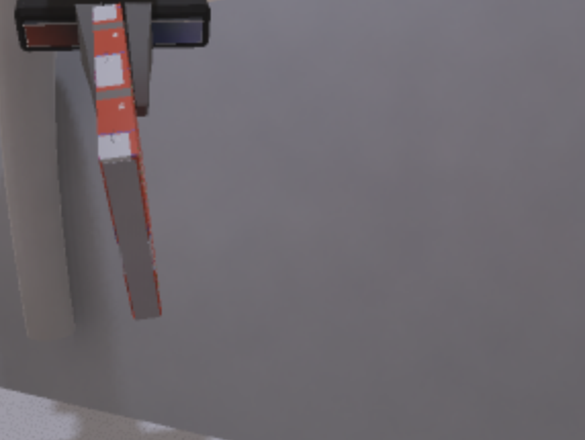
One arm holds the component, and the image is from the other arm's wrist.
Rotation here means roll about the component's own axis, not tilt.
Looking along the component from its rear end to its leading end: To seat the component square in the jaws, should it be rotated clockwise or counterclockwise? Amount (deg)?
counterclockwise, 6°
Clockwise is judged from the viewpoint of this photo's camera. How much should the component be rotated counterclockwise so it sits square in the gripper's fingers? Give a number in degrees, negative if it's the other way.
-6
